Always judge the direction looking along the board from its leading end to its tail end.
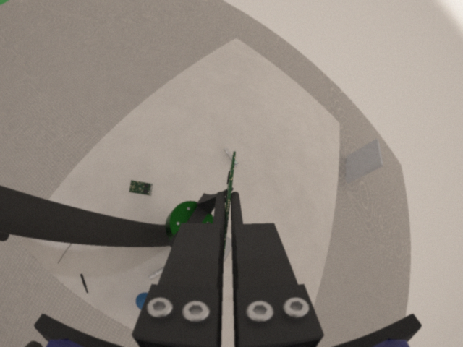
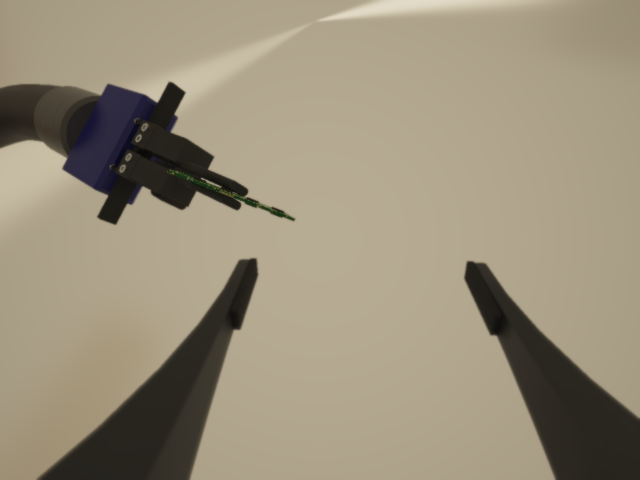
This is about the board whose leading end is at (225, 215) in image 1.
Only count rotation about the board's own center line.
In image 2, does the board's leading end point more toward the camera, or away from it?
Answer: toward
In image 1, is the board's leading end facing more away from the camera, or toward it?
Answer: away
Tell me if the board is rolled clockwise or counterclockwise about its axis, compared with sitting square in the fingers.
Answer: counterclockwise
